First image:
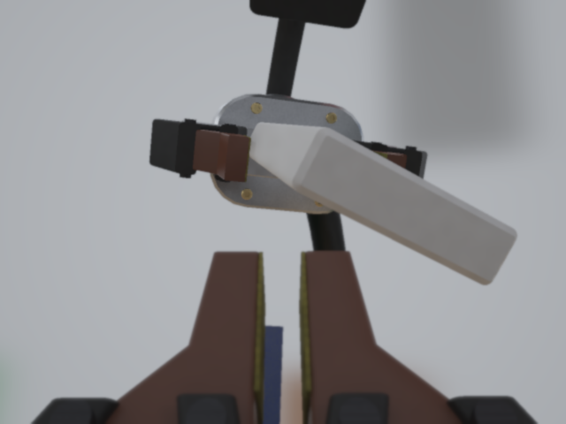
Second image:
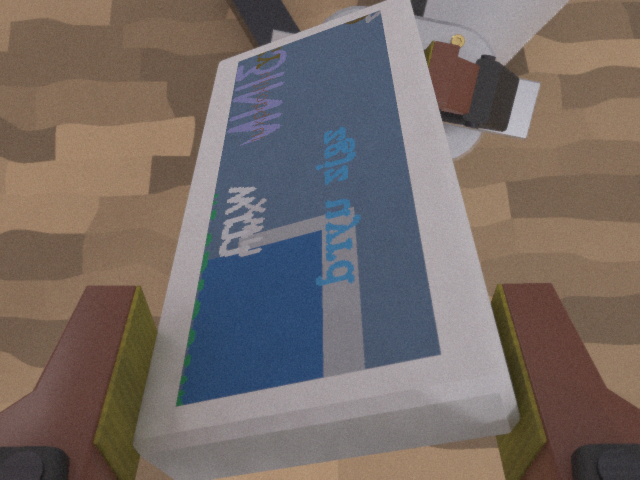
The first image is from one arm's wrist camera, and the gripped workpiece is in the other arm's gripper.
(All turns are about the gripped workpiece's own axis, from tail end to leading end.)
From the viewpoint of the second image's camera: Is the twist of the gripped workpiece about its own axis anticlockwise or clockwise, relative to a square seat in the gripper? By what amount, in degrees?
20° anticlockwise

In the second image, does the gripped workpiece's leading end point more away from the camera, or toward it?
Away
